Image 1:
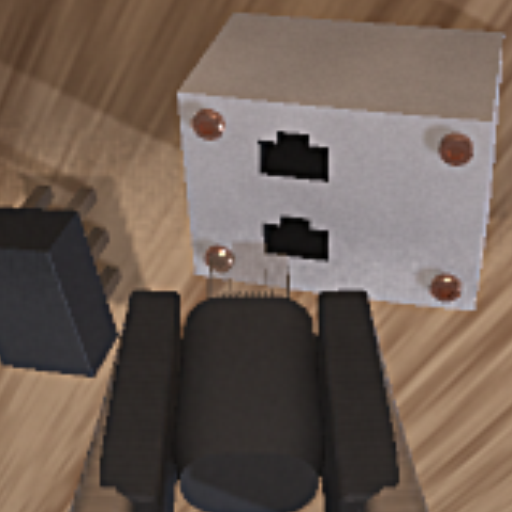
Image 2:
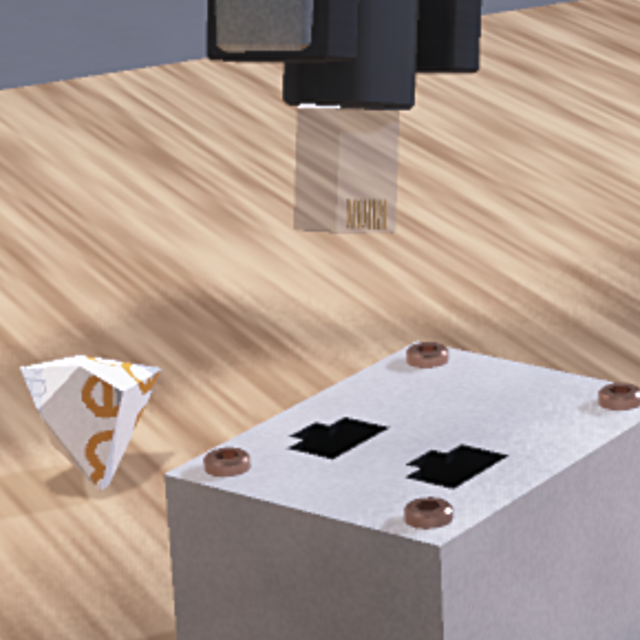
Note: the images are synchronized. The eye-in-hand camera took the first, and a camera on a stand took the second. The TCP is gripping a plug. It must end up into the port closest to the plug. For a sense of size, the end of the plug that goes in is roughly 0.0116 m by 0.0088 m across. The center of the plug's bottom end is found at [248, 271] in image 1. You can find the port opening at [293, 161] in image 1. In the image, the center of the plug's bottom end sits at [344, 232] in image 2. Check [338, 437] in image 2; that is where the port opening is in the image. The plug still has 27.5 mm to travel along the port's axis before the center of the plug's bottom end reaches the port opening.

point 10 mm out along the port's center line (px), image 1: [278, 193]
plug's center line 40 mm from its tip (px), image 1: [249, 449]
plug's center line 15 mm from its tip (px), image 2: [348, 107]
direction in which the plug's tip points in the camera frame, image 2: [-0.03, 1.00, 0.09]
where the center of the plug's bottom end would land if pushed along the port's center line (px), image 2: [354, 442]
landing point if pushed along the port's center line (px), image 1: [293, 173]
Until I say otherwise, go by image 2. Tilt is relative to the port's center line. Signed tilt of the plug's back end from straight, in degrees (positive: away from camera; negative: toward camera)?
+17°
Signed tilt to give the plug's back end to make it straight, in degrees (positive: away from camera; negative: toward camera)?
-17°
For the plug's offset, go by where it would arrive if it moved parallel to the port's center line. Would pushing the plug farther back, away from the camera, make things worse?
No
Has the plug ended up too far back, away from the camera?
No
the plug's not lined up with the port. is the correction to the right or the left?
to the left
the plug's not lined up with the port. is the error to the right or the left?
to the right
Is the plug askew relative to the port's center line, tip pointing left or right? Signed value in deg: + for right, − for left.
-5
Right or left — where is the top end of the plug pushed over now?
It is pushed over to the right.
